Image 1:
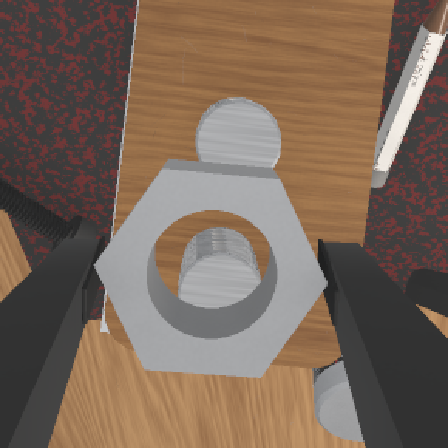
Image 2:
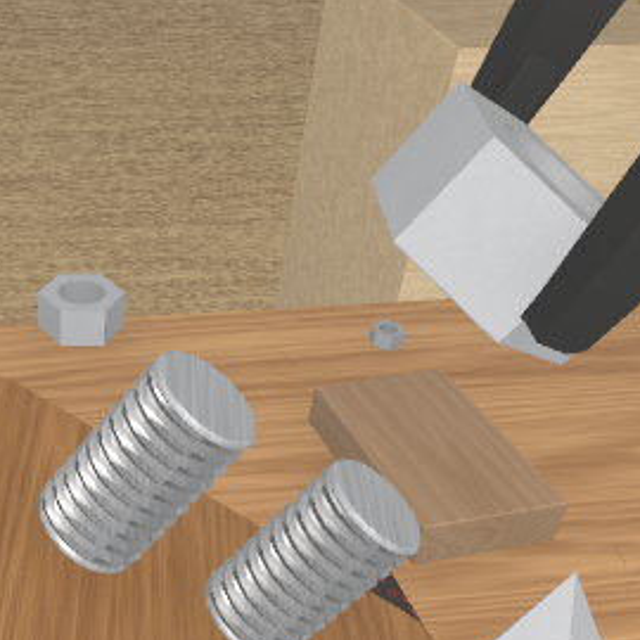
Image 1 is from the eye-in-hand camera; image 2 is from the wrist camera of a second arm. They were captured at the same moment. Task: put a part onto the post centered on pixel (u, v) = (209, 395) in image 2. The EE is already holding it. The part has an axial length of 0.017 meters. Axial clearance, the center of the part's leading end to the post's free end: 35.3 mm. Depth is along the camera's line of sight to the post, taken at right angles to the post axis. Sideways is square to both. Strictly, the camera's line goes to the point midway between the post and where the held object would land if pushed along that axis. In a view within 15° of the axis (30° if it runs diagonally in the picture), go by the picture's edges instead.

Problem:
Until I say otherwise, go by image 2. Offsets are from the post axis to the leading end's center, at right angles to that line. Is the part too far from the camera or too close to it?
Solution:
Too far from the camera, by 11 mm.
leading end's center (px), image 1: (212, 251)
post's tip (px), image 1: (220, 295)
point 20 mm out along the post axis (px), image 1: (220, 322)
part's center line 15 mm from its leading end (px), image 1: (212, 271)
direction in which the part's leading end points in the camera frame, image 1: [-0.06, -0.06, 1.00]
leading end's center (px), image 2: (463, 272)
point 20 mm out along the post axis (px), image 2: (298, 299)
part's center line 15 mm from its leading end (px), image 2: (549, 189)
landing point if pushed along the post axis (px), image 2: (294, 437)
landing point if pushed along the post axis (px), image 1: (213, 218)
